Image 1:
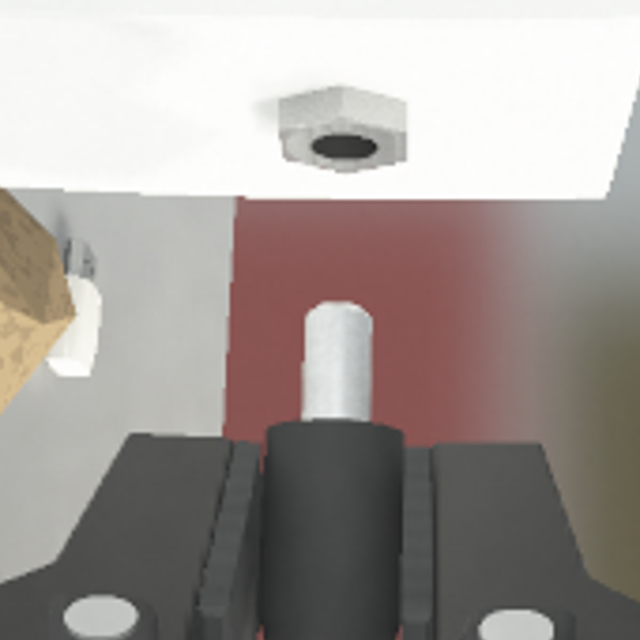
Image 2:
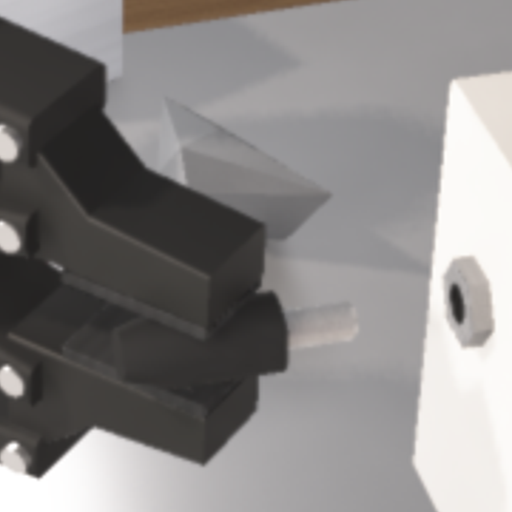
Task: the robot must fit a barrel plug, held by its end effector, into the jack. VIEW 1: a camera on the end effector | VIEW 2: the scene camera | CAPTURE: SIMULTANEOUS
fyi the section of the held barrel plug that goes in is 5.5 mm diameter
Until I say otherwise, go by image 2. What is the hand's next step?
It's lined up and straight, so push it straight in.

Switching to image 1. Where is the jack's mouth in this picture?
[344, 147]

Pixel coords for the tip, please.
[339, 309]

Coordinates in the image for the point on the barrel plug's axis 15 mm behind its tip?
[333, 481]

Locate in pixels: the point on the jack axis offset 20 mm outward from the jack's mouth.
[337, 364]

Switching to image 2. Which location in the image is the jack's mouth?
[457, 303]

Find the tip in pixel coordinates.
[354, 319]

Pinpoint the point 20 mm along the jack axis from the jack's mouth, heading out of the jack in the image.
[319, 324]

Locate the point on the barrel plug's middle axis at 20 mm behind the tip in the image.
[213, 340]

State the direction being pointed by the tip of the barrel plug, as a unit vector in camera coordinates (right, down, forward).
[0.97, -0.13, 0.19]

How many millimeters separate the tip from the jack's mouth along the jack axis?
15 mm

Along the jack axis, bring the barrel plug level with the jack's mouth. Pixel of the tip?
[457, 303]

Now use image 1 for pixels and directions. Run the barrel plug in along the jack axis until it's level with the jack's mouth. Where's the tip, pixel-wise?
[344, 147]
